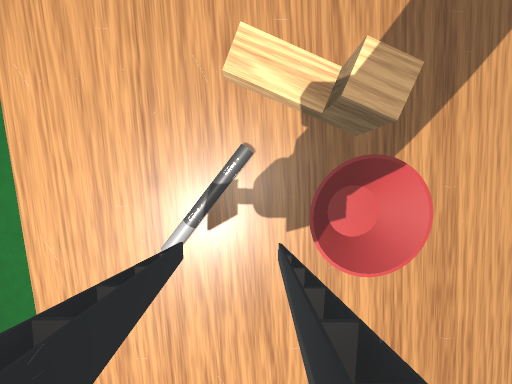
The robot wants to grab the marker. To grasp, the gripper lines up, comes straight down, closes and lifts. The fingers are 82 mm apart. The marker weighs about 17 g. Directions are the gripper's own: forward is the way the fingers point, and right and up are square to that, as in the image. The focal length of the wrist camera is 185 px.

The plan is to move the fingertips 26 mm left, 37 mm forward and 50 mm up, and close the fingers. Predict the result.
It slips out of the fingers as they lift.

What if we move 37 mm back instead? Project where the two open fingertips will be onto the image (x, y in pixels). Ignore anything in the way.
[162, 272] and [285, 274]
